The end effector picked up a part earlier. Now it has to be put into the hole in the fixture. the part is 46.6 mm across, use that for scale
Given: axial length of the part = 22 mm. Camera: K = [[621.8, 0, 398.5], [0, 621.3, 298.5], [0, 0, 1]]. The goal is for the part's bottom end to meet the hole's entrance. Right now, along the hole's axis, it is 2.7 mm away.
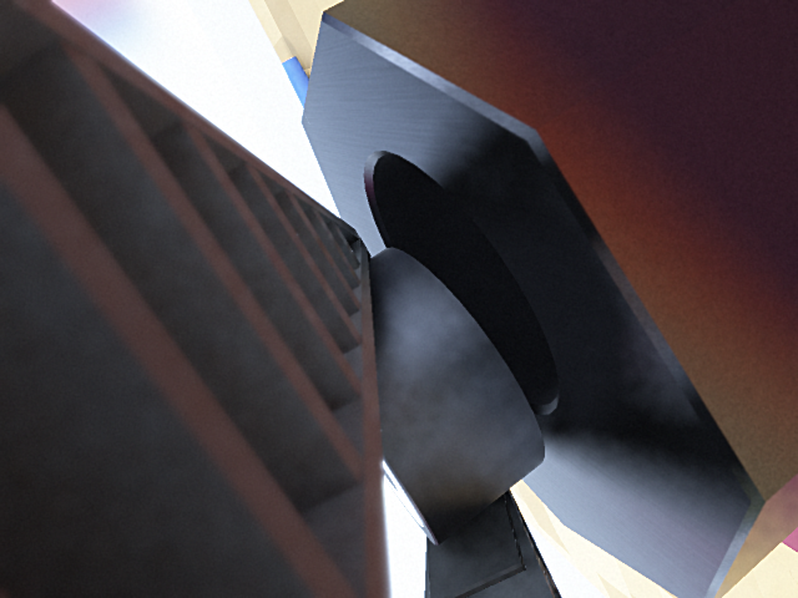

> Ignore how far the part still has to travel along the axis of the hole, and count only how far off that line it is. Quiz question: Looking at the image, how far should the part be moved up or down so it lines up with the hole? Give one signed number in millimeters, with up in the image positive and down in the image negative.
+10.0 mm
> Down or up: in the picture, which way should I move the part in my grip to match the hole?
up
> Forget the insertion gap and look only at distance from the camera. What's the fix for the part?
Move it toward the camera.
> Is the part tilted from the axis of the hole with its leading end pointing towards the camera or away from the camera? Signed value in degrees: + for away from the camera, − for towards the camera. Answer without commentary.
0
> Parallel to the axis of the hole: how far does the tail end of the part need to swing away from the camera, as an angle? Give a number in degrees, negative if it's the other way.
0
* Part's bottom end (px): [455, 357]
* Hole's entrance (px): [451, 288]
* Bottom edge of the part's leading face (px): [532, 464]
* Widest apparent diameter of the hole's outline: 298 px
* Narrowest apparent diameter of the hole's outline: 89 px
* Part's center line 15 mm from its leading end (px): [388, 405]
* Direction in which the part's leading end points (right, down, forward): [0.81, -0.55, 0.21]
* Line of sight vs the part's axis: 77°
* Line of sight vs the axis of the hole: 73°
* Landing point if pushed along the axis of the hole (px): [467, 348]
